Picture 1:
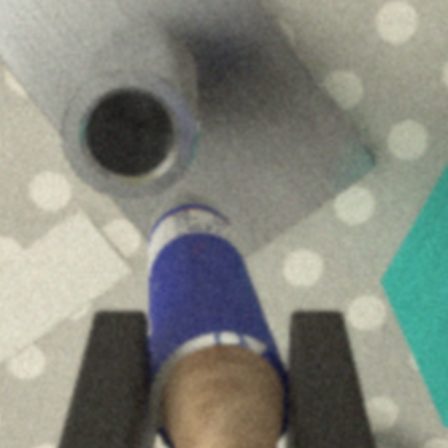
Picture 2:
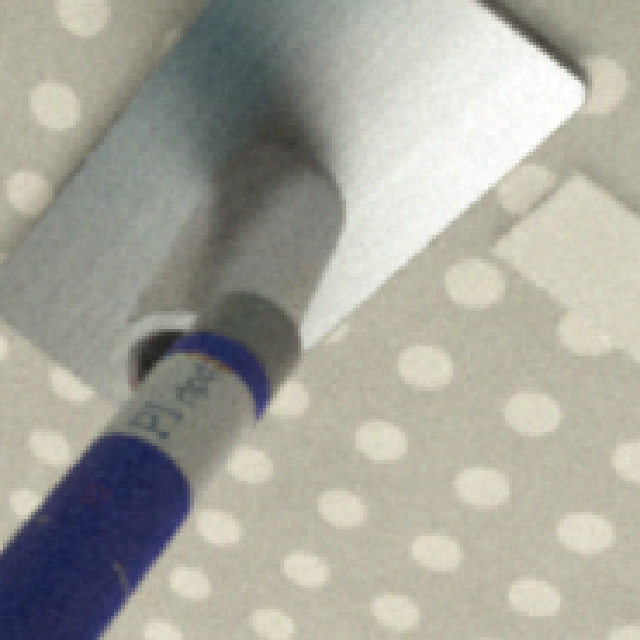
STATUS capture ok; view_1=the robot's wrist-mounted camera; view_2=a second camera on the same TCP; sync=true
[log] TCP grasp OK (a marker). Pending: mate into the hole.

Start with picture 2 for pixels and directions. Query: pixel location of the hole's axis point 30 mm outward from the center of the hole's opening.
[124, 493]
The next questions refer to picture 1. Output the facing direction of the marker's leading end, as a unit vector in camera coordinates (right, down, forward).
[-0.08, -0.14, 0.99]
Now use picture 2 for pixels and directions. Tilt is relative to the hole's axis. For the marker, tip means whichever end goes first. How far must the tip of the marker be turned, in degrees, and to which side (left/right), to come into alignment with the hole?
8 degrees, left
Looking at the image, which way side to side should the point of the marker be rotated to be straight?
Left
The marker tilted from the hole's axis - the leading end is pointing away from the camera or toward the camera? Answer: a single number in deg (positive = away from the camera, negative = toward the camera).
-3
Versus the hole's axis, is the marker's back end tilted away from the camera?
Yes
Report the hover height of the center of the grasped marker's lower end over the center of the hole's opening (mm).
7.7 mm
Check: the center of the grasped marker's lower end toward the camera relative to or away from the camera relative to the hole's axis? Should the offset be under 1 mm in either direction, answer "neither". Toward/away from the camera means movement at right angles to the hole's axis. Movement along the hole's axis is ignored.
Toward
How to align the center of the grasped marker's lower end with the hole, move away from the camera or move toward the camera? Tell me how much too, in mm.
Away, 20.5 mm
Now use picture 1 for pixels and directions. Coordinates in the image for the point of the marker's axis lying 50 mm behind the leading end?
[202, 298]
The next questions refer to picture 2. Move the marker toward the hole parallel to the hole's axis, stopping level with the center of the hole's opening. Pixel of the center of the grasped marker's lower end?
[267, 307]
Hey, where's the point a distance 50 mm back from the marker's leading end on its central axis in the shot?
[95, 536]
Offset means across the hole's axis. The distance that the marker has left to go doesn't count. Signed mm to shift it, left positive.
6.4 mm
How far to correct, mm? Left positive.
6.4 mm
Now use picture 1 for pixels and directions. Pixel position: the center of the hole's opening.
[129, 136]
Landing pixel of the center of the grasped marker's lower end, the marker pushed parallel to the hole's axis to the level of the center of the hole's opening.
[189, 220]
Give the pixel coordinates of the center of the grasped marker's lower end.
[189, 232]
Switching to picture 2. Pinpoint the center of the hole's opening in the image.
[184, 379]
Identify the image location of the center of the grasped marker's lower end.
[253, 334]
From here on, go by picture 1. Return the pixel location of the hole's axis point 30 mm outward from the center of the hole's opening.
[119, 179]
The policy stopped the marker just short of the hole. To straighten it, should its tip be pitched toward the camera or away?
Its tip should be pitched toward the camera.
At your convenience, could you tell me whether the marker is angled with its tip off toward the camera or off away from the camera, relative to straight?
Away
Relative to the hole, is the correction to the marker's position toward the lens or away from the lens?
Toward the lens
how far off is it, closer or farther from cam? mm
farther, 16.4 mm
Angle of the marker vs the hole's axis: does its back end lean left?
No
